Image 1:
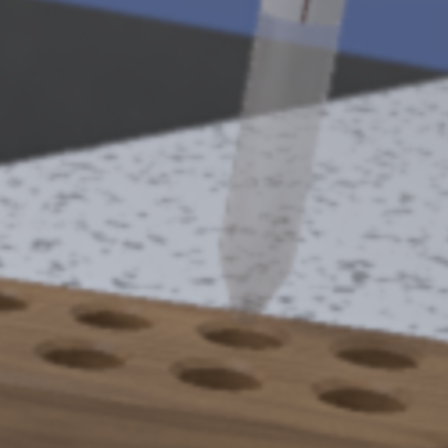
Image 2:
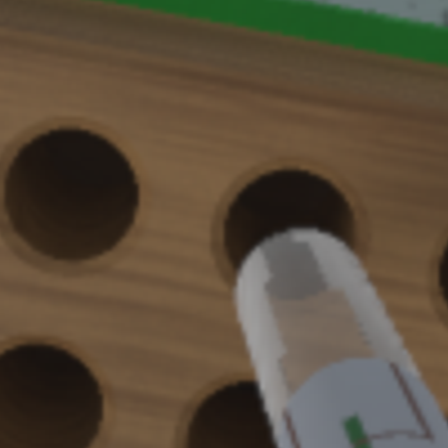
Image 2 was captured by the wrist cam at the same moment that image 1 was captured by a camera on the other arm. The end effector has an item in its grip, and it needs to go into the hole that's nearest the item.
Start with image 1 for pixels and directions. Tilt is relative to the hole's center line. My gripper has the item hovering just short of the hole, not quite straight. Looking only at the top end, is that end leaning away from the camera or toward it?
Toward the camera.

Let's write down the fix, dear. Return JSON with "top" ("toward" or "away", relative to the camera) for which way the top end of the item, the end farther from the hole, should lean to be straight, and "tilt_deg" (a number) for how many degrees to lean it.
{"top": "away", "tilt_deg": 3}

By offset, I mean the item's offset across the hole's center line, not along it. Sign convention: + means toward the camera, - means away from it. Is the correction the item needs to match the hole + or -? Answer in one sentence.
The correction is -.

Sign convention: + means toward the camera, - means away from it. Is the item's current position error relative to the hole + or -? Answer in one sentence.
The error is +.
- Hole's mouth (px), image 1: (243, 334)
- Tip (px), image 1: (244, 321)
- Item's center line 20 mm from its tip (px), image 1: (267, 194)
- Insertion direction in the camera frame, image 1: [-0.05, 0.96, 0.26]
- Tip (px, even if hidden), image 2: (289, 264)
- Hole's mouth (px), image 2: (290, 237)
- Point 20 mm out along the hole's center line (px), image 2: (296, 283)
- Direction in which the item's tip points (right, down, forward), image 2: [-0.12, -0.33, 0.94]
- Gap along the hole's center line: 2.6 mm
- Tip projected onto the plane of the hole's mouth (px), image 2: (288, 259)
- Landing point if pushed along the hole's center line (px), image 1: (242, 338)
